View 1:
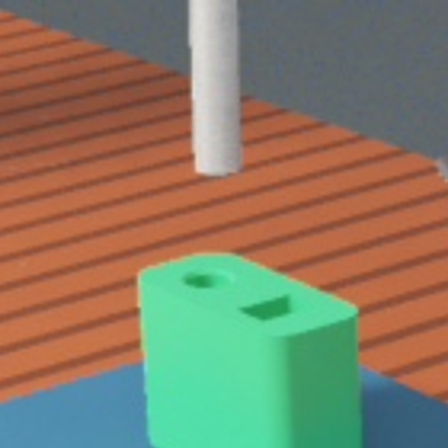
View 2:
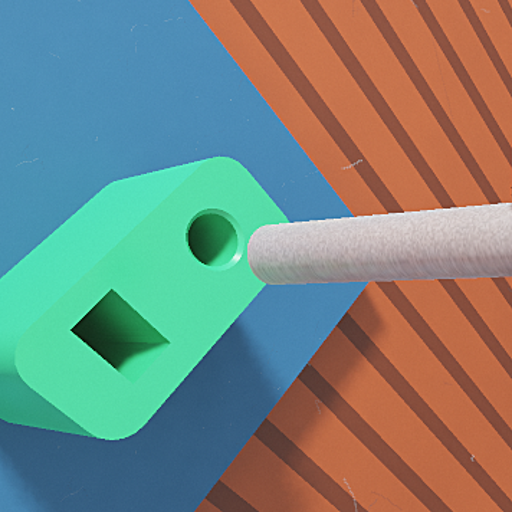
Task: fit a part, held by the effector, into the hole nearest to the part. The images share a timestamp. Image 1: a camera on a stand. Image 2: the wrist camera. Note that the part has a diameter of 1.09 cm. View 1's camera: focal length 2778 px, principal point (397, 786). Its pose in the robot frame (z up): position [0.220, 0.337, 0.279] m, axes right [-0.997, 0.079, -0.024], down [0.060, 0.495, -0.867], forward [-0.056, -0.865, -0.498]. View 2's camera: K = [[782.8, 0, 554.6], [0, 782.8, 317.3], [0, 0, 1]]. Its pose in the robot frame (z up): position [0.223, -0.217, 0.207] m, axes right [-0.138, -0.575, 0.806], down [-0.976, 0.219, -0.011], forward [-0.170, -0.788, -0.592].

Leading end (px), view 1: (218, 169)
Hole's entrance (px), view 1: (208, 278)
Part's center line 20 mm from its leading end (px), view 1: (215, 82)
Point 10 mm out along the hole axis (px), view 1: (205, 238)
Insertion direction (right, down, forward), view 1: [0.02, 0.87, 0.50]
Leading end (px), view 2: (272, 254)
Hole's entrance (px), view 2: (215, 239)
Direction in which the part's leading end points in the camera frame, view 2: [-0.86, 0.00, 0.51]
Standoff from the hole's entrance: 29.1 mm
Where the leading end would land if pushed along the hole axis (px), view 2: (188, 263)
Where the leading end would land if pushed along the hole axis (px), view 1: (225, 287)
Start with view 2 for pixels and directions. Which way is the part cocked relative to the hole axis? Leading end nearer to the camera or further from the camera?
Nearer
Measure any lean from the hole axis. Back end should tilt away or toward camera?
toward
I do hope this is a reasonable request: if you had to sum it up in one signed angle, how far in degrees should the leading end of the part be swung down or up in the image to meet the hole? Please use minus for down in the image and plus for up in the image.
-2°
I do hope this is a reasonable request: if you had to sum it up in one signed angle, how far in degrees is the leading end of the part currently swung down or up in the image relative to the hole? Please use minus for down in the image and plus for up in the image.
+2°
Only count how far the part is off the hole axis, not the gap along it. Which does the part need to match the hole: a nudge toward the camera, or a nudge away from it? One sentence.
It needs a nudge away from the camera.
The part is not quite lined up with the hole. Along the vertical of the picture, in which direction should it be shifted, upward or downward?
Upward
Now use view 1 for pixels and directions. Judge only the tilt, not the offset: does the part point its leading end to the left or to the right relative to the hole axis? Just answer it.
Left
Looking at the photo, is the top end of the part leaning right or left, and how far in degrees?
Right, 2°
